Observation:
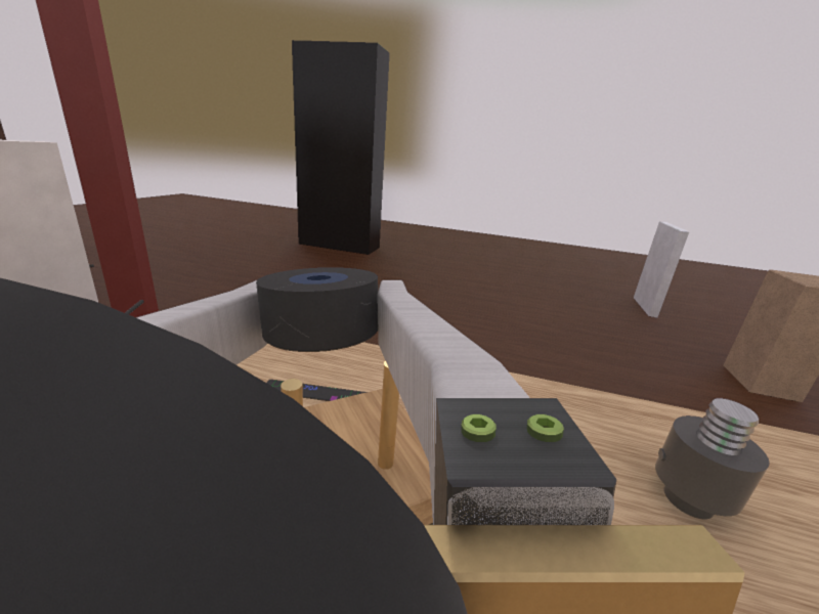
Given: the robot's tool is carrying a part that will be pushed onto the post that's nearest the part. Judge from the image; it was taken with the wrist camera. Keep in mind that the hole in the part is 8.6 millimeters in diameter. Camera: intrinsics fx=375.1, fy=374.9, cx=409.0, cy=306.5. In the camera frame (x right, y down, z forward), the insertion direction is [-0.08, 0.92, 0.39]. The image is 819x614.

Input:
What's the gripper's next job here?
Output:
Swing the part's tail end 3° to the right and 8° toward the viewer, pivoting on its lower end. Shift the part 12 mm to the left and 6 mm away from the viewer. Then push it straight on.
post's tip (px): (291, 384)
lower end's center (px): (322, 331)
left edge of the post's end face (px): (280, 385)
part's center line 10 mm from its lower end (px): (320, 304)
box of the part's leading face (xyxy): [262, 314, 378, 353]
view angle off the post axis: 56°
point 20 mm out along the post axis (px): (289, 340)
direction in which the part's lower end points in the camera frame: [0.00, 0.96, 0.28]
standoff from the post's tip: 26 mm
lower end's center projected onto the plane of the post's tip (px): (323, 391)
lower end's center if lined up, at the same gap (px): (288, 324)
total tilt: 8°
